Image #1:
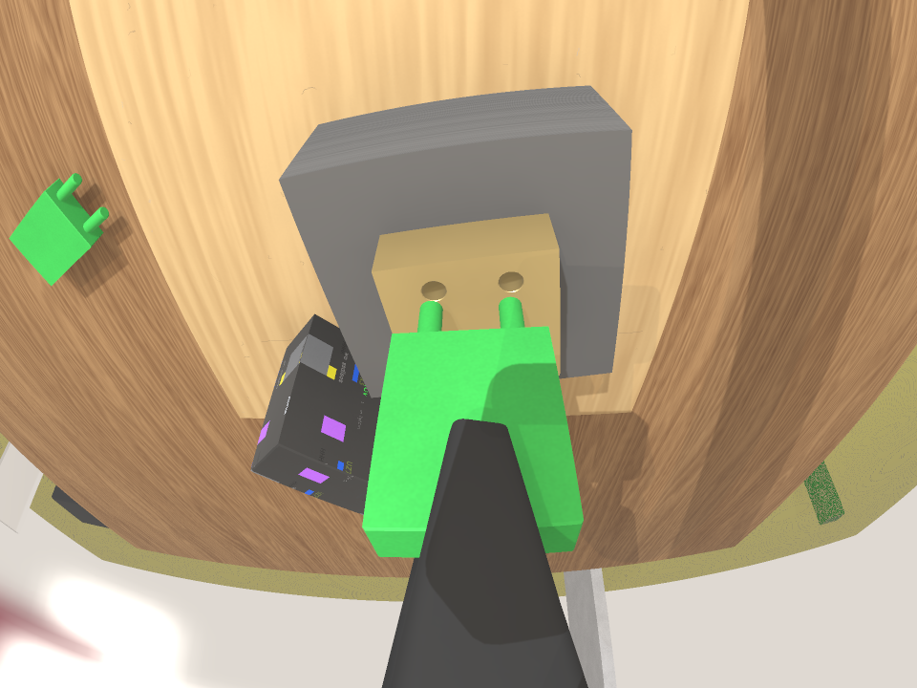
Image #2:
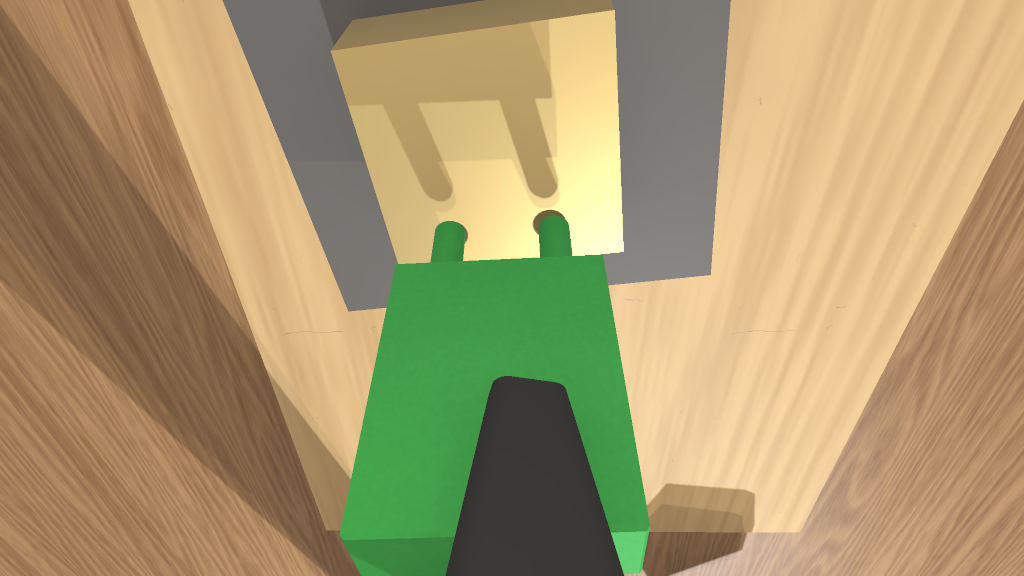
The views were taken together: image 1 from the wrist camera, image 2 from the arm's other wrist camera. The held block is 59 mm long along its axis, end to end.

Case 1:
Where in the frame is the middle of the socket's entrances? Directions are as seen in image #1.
(472, 286)
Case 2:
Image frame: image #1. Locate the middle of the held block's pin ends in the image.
(470, 306)
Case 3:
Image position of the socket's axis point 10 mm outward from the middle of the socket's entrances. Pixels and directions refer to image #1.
(473, 314)
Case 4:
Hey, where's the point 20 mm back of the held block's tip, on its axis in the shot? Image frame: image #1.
(471, 365)
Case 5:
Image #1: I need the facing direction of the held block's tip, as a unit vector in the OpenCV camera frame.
[0.00, -0.67, 0.74]
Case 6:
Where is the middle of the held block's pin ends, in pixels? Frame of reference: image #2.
(501, 228)
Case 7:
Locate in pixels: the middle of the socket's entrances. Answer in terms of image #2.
(500, 229)
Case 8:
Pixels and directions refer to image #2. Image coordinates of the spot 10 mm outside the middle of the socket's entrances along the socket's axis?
(498, 261)
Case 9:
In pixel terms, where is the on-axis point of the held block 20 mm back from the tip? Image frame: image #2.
(500, 306)
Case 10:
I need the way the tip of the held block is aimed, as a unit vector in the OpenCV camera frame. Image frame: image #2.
[0.00, -0.67, 0.74]
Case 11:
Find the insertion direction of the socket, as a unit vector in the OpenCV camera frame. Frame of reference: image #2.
[0.01, -0.62, 0.78]
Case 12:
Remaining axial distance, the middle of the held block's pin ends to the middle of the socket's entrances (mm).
4 mm
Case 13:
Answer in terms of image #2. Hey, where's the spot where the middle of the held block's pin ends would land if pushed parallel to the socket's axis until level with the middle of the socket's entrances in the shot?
(502, 216)
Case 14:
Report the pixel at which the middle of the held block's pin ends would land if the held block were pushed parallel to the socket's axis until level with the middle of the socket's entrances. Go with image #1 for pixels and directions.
(470, 295)
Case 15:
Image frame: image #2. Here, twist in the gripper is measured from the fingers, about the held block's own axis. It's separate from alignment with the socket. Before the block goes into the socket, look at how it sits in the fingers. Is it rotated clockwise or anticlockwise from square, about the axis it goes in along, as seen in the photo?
It's rotated anticlockwise from square.
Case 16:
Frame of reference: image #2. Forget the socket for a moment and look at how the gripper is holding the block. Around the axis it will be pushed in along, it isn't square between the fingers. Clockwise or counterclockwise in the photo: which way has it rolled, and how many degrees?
counterclockwise, 16 degrees
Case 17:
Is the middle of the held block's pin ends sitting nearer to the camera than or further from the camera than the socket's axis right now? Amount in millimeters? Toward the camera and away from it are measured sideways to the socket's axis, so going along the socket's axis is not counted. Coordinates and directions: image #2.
3 mm nearer
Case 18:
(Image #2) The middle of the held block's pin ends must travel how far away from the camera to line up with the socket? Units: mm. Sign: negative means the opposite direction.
3
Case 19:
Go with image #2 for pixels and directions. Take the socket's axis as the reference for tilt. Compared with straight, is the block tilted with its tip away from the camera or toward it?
It's tilted with its tip toward the camera.
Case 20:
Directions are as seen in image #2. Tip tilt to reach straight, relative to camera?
4° away from the camera.
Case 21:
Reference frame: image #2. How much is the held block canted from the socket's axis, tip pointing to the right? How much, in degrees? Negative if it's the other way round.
-1
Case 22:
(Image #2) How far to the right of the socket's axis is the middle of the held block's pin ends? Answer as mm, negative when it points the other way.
0
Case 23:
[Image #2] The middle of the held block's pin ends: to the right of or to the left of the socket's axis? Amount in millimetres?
0 mm
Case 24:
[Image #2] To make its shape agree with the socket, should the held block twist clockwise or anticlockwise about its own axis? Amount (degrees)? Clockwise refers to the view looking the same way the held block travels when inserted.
5 degrees anticlockwise
